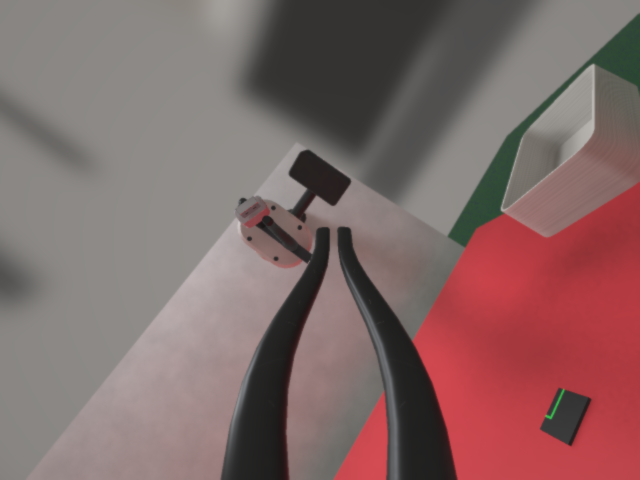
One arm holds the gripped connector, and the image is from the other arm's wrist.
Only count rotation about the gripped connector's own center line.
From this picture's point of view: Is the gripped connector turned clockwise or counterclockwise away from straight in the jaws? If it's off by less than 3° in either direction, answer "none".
Clockwise
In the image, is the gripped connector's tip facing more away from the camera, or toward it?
Toward
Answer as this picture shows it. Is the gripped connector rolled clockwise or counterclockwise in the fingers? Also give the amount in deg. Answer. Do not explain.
Clockwise, 16°
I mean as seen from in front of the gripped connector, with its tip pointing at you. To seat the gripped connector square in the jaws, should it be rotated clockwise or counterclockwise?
Counterclockwise
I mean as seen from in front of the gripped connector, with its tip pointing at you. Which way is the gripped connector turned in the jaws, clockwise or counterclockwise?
Clockwise
